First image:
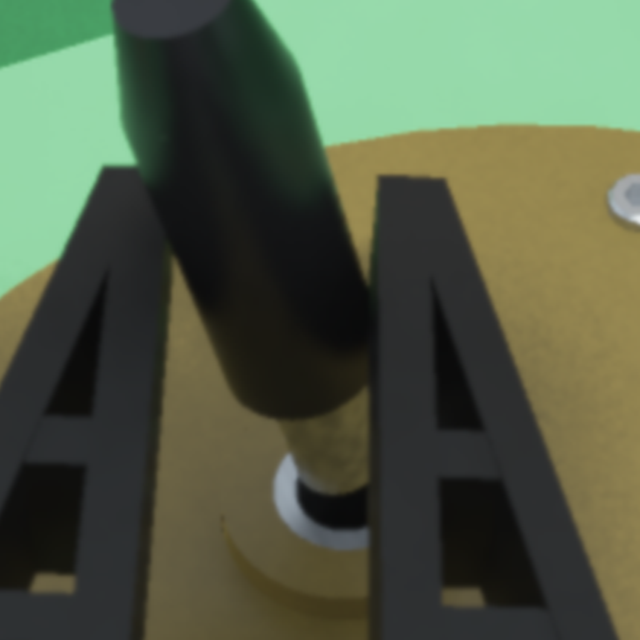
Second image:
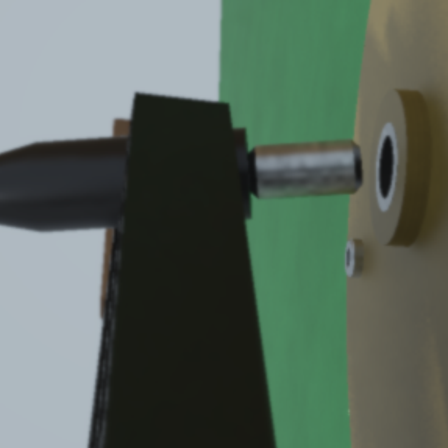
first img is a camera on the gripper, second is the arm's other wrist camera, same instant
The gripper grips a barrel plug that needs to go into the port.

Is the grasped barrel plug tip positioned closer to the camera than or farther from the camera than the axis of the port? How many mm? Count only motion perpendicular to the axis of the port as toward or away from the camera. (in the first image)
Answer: 0.1 mm farther

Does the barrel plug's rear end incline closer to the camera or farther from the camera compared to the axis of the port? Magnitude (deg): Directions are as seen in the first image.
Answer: 0 degrees

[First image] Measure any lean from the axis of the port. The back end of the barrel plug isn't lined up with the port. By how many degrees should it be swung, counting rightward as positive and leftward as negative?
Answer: +10°

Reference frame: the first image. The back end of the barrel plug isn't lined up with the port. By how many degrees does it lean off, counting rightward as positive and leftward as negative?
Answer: -10°

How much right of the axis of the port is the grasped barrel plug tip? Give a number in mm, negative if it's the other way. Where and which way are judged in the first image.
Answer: -0.2
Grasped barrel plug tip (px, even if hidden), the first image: (342,462)
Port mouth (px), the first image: (346,488)
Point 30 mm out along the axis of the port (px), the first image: (335,148)
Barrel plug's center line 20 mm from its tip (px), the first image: (266,252)
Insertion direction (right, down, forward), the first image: [0.03, 0.68, 0.74]
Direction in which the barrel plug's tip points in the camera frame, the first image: [0.21, 0.66, 0.72]
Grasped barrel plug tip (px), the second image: (360,165)
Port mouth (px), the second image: (386,167)
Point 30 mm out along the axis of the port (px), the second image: (80,148)
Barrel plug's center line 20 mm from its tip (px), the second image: (158,179)
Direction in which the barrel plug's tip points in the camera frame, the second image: [0.99, -0.07, -0.07]
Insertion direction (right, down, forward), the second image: [1.00, 0.06, 0.05]
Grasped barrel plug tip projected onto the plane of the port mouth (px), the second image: (386,167)
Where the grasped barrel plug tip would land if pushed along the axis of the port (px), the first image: (343,486)
